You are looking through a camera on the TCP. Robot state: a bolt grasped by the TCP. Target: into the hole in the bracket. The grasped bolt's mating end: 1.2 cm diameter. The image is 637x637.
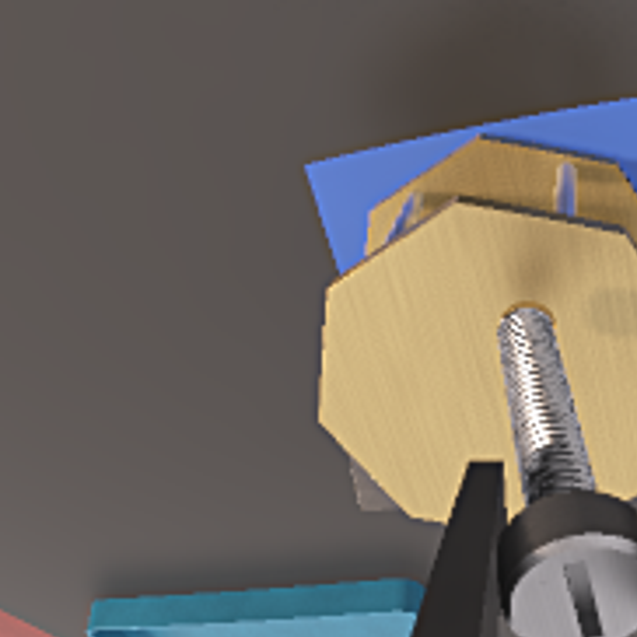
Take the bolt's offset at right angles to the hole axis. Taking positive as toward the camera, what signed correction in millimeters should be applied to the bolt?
-5.0 mm

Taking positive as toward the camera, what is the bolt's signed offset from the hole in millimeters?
+5.0 mm

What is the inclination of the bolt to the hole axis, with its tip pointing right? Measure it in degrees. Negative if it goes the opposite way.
-9

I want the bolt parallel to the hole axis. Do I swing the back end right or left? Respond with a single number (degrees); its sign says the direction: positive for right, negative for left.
-9

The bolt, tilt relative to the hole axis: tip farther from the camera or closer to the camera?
Farther

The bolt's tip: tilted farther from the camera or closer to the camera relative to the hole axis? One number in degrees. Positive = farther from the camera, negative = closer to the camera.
2

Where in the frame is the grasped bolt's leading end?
(524, 331)

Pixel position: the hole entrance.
(528, 325)

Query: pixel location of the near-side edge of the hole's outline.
(530, 300)

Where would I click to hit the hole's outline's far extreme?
(525, 350)

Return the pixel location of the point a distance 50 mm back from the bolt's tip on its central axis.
(556, 475)

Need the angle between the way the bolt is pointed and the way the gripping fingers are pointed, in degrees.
9°

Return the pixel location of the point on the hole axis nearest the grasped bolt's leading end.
(525, 351)

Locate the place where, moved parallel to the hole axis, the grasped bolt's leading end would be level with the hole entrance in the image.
(527, 305)

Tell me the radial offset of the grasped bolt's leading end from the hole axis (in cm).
0.50 cm
